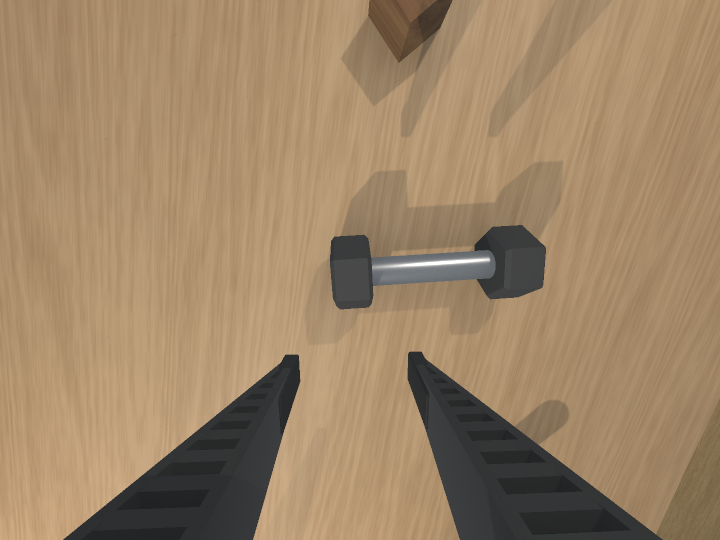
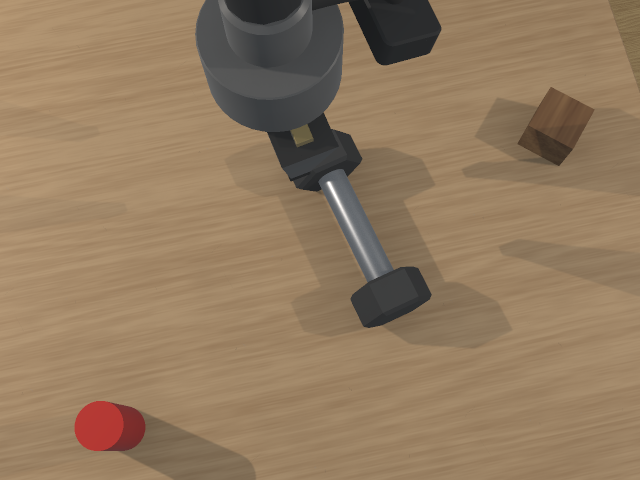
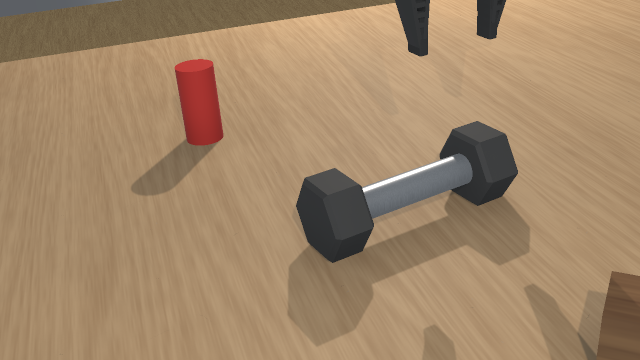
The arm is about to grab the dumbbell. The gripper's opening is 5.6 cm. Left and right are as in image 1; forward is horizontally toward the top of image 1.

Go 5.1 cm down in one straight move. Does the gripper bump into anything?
No
